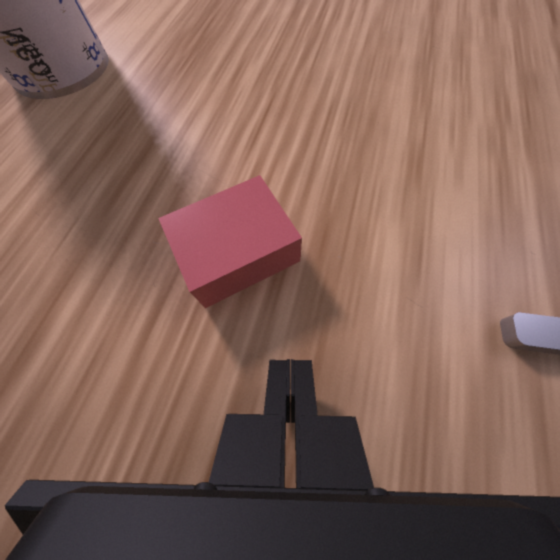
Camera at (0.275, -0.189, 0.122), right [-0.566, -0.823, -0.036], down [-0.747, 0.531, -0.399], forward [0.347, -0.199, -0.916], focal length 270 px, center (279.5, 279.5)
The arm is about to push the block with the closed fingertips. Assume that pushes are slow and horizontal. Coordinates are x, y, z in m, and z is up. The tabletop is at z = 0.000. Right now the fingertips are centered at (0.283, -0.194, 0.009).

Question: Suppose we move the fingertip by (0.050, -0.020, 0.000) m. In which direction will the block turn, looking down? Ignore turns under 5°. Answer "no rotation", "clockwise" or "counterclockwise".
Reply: counterclockwise
